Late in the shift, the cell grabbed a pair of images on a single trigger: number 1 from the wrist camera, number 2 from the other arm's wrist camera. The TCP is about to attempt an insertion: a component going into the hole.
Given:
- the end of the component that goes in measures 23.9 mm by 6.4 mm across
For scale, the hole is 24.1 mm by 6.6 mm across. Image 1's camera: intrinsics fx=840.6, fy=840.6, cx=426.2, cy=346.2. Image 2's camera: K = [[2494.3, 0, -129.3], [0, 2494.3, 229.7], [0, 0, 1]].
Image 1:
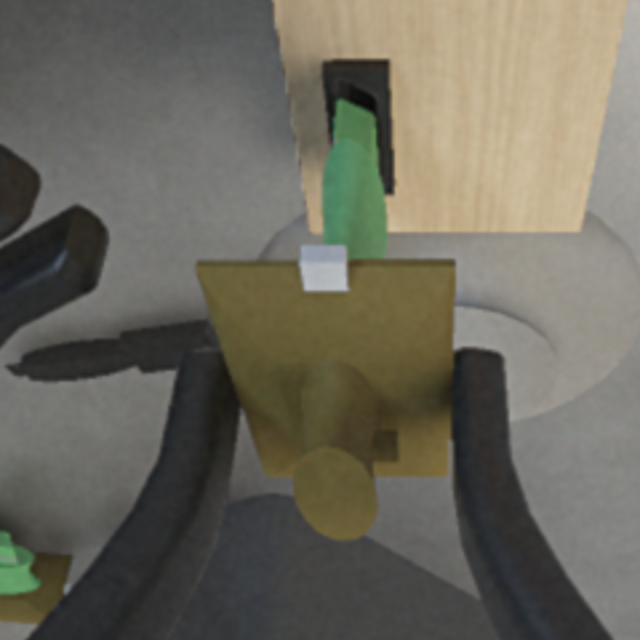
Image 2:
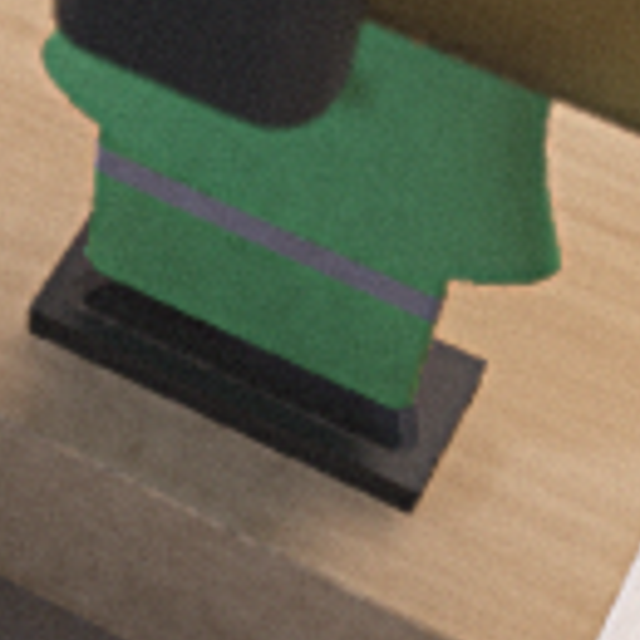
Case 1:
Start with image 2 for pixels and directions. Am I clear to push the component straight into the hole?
Yes. It's lined up and straight, so guide it straight in.
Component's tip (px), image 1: (359, 151)
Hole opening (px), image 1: (360, 138)
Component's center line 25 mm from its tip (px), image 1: (353, 251)
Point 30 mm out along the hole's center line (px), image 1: (352, 258)
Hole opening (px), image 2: (256, 333)
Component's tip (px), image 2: (261, 305)
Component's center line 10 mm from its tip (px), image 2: (279, 220)
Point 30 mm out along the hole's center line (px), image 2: (311, 61)
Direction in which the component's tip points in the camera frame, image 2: [0.02, 0.57, 0.82]
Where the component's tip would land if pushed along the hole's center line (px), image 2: (256, 333)
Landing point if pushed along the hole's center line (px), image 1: (360, 138)
